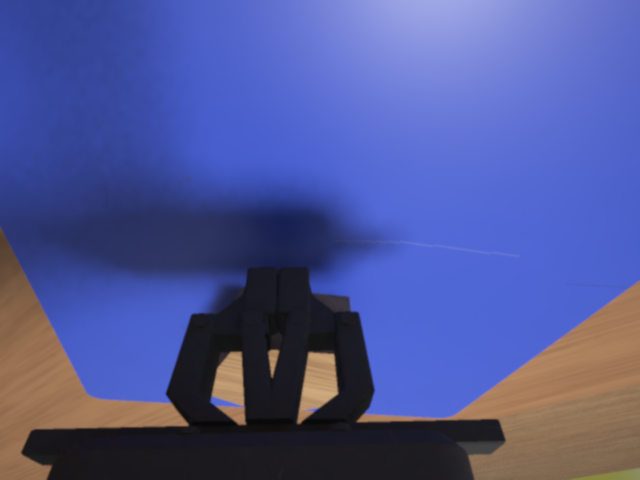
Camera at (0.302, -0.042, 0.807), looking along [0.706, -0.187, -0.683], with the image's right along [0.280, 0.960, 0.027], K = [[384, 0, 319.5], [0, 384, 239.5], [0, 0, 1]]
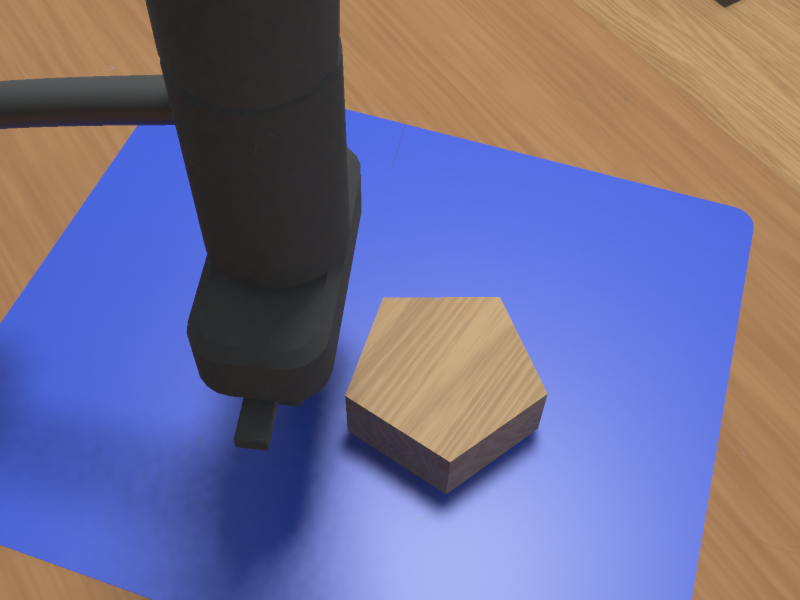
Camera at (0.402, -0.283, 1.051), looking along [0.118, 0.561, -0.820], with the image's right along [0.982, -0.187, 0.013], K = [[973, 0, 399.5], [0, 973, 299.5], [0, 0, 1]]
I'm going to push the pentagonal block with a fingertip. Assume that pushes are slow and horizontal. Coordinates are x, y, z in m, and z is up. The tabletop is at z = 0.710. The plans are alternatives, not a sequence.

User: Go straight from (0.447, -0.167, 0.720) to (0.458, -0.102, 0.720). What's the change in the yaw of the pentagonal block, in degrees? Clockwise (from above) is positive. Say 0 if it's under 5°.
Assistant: 0

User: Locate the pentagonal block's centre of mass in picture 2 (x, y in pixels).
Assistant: (443, 384)

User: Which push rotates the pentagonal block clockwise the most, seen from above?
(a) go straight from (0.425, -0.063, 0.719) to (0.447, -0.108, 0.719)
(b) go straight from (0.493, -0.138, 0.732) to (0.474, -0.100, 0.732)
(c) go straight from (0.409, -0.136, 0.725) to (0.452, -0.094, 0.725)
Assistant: (c)
